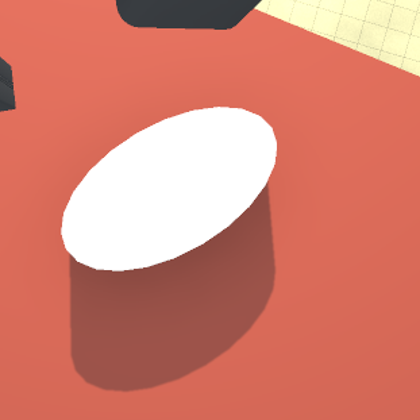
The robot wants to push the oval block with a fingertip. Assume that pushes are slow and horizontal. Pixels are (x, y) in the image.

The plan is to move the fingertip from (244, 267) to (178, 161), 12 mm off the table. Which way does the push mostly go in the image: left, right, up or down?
up

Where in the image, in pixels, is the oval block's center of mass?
(168, 192)

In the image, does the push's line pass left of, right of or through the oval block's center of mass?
Right of it

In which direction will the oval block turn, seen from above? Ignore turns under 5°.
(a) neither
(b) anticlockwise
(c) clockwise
b
